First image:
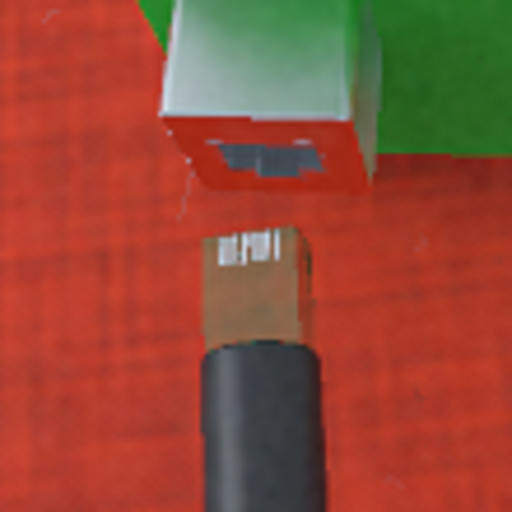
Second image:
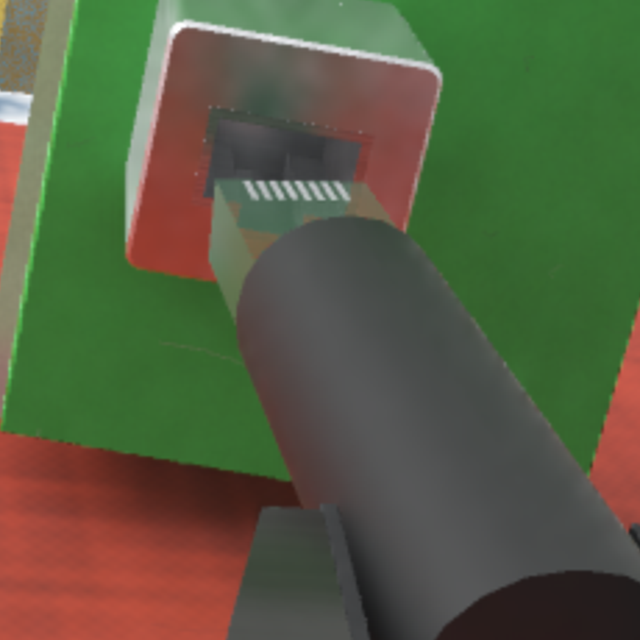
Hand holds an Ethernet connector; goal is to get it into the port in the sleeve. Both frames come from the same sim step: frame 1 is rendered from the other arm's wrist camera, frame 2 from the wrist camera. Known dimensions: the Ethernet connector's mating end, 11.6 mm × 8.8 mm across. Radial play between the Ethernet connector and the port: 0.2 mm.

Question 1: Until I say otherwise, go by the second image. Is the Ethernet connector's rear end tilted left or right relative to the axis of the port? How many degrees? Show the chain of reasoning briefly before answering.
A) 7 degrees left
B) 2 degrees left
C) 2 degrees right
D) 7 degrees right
Tip at (285, 219)
30 mm back along its center line: (400, 427)
If it were straight, that would be at (335, 414)
The difference has a component of 59.1 px right
At about 17.18 px/mm, that's 59.1 / 17.18 = 3.4 mm
Its rear end leans asin(3.4 / 30) = 7° that way, so its tip points left
=> D
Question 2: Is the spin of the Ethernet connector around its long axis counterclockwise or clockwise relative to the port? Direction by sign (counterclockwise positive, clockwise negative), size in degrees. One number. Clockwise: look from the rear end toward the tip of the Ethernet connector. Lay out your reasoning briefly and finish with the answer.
Across its tip, its midline runs from (211, 218) to (359, 220)
Matched to the port, that would run from (212, 210) to (357, 228)
So it's rolled about 7° counterclockwise
=> 7
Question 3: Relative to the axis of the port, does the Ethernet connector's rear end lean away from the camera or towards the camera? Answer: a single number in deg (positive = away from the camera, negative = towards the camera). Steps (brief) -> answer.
Tip at (285, 219)
30 mm back along its center line: (400, 427)
If it were straight, that would be at (335, 414)
The difference has a component of 30.0 px away from the camera
At about 15.34 px/mm, that's 30.0 / 15.34 = 2.0 mm
Its rear end leans asin(2.0 / 30) = 4° that way, so its tip points towards the camera
=> 4
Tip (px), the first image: (256, 240)
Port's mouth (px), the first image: (271, 157)
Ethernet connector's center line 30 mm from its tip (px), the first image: (265, 481)
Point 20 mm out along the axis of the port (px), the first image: (255, 308)
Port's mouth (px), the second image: (281, 170)
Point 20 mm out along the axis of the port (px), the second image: (308, 267)
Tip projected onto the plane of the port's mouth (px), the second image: (272, 168)
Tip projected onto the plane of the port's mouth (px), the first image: (265, 157)
